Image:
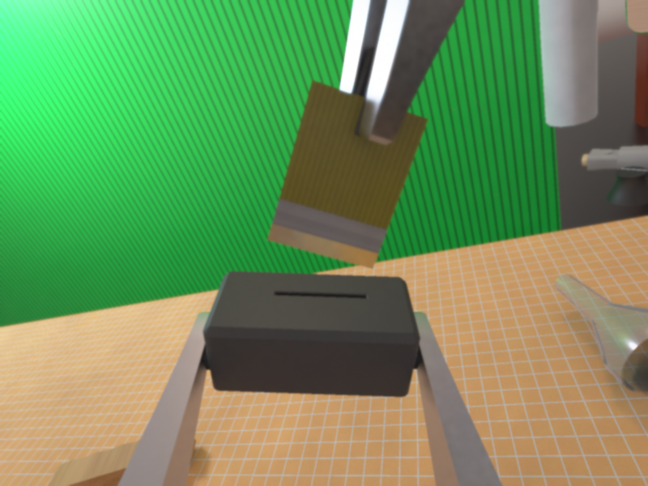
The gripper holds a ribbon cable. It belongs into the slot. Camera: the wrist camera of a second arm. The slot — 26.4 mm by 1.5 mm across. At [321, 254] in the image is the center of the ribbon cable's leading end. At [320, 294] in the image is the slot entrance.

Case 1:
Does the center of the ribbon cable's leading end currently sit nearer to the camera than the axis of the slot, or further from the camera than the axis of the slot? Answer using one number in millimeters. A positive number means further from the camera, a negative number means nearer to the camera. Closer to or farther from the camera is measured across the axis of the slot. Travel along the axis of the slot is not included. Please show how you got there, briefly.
Leading end at [321, 254], slot at [320, 294]
Gap along the axis ≈ 21.9 mm
Pushed straight in, it lands at [319, 323]
Its miss has a component of 28.5 px nearer to the camera
Scale that way ≈ 2.47 px/mm
Offset = 28.5 / 2.47 = 11.5 mm
Answer: -11.5

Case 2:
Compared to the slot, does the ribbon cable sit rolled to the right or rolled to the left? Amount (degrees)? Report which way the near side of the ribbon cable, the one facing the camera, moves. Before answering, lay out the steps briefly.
Across its leading end, its midline runs from [269, 240] to [371, 268]
Matched to the slot, that would run from [269, 239] to [371, 268]
So it's rolled about 1° to the right
Answer: 1° right

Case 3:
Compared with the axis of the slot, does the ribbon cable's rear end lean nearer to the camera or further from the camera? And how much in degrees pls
15° further

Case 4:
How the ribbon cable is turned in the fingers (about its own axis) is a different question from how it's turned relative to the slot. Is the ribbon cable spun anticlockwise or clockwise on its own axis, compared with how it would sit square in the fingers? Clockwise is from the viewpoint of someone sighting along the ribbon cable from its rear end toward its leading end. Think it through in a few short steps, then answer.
Across its leading end, its midline runs from [269, 240] to [371, 268]
Square in the fingers, that would run from [271, 248] to [364, 259]
So it's rolled about 23° clockwise
Answer: Clockwise

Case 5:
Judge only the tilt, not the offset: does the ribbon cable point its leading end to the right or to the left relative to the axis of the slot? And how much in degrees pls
16° left

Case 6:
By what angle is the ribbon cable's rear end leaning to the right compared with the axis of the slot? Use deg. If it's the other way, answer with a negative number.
16

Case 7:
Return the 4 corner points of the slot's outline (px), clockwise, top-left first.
[275, 291], [366, 294], [366, 297], [274, 294]

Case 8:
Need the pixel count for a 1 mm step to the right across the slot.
3.5

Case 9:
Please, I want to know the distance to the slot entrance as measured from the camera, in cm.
11.4 cm

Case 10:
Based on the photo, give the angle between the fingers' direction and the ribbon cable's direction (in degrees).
0

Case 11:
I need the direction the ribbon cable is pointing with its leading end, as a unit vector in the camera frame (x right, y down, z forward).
[-0.30, 0.91, 0.28]

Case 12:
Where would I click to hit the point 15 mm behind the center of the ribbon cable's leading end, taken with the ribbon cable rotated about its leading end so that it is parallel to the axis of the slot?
[322, 196]
